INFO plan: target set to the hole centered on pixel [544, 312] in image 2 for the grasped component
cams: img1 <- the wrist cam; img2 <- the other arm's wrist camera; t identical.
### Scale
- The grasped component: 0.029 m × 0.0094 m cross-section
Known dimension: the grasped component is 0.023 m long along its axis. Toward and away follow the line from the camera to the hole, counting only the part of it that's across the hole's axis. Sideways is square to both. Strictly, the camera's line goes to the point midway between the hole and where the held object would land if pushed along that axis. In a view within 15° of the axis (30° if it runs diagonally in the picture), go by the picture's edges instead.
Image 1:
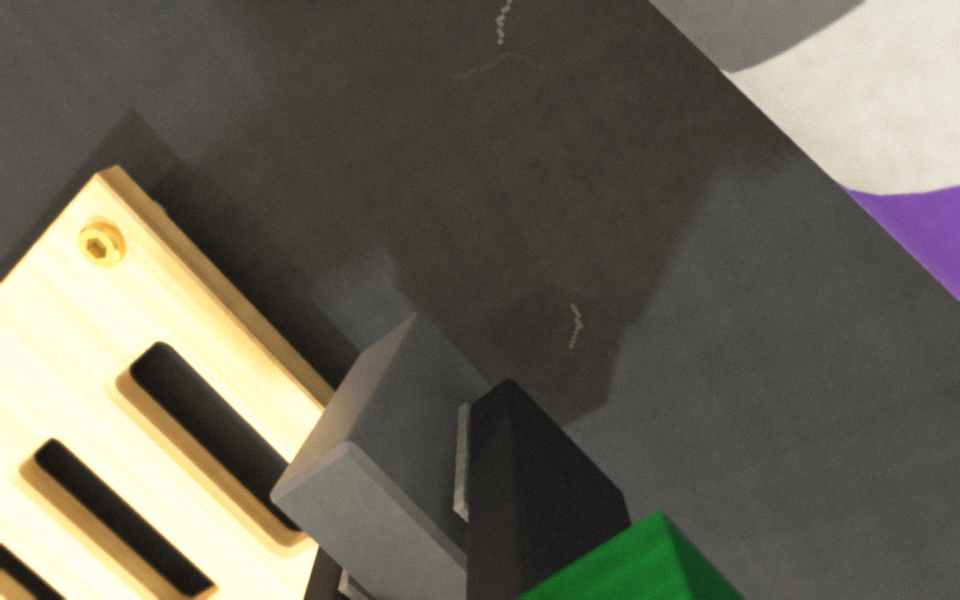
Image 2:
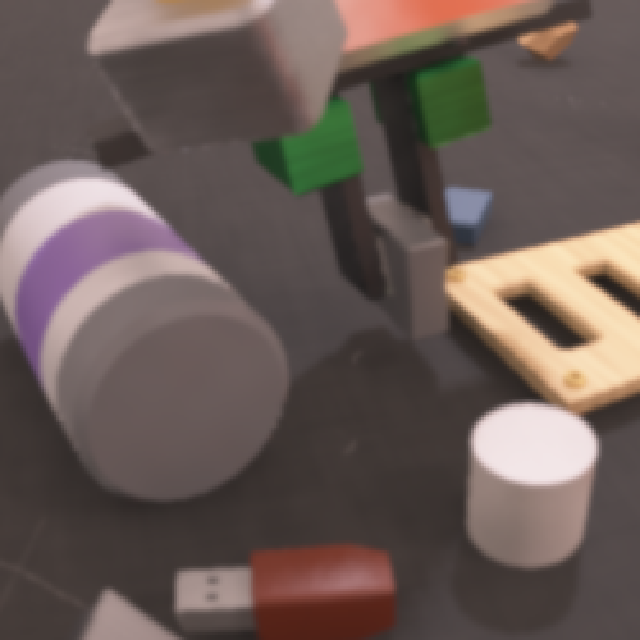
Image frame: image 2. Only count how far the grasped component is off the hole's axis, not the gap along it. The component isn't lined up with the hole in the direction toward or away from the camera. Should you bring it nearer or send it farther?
Farther

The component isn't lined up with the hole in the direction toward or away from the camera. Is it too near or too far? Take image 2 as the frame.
Too near

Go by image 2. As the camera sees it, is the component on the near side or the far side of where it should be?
the near side

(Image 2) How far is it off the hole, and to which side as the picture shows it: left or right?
33.7 mm to the left

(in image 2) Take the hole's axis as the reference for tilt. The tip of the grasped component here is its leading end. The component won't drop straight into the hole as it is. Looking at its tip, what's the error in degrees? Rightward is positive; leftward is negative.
+3°

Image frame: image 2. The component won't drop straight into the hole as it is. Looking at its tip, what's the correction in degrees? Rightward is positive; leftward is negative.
-3°
